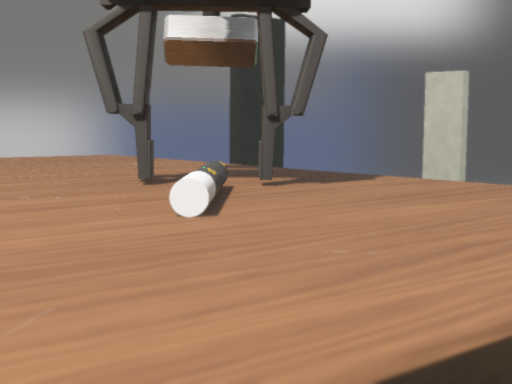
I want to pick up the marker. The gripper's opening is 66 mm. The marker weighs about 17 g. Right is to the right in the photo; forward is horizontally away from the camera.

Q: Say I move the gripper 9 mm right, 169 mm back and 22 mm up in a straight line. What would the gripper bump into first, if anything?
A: Nothing
